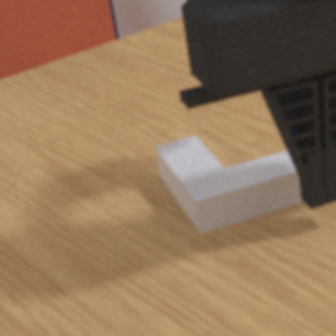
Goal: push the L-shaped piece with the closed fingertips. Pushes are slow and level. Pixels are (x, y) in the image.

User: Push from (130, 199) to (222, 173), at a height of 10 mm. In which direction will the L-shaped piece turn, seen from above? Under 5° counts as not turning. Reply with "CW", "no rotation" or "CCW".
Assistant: CW
